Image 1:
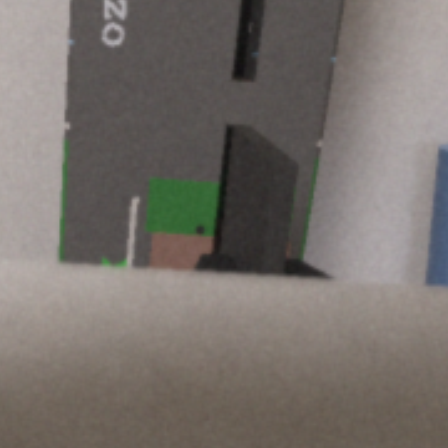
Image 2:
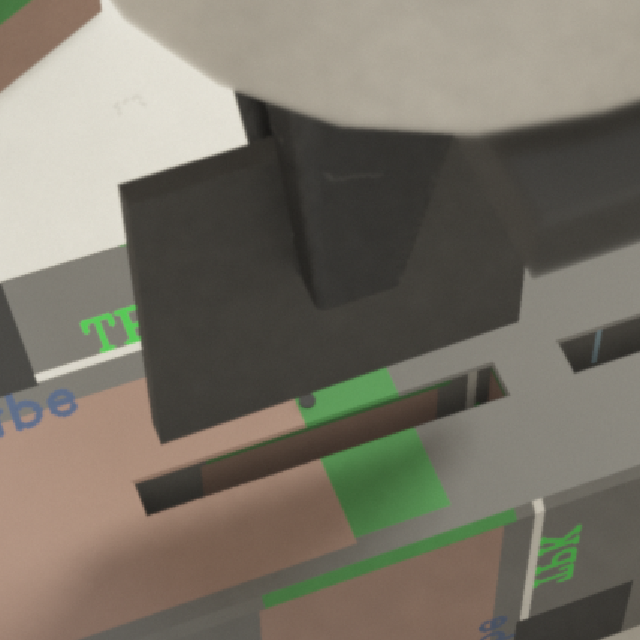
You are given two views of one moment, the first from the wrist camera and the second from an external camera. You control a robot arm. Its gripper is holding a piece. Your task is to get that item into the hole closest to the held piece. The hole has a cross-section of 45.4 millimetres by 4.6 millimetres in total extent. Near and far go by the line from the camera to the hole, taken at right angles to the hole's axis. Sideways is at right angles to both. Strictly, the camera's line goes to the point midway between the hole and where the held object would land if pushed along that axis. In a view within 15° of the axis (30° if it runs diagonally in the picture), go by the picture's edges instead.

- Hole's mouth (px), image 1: (225, 231)
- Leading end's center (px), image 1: (229, 235)
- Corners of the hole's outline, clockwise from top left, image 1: (227, 125), (249, 126), (223, 328), (203, 327)
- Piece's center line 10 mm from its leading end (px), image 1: (235, 249)
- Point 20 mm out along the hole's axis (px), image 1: (237, 258)
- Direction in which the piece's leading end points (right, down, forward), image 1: [0.06, -0.31, 0.95]
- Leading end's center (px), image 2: (338, 372)
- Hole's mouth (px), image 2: (323, 438)
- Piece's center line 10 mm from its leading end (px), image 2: (338, 323)
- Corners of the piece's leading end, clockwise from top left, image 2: (152, 424), (507, 302), (518, 322), (161, 445)
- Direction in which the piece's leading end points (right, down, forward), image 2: [-0.02, 0.56, 0.83]
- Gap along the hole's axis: 12 mm
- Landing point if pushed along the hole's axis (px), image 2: (339, 426)
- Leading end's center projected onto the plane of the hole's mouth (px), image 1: (222, 221)

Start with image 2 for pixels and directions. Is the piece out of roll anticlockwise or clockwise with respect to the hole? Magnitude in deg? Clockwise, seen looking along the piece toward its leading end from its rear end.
Anticlockwise, 1 deg

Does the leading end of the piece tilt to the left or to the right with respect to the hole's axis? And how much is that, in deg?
0 deg

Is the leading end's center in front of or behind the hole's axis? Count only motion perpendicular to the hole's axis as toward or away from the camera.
Behind

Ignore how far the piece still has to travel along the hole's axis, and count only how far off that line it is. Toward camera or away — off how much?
2 mm away from the camera.

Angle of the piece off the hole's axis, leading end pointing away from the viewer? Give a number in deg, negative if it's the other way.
0

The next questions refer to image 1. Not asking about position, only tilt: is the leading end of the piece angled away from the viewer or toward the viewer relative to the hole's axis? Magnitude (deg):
0 deg
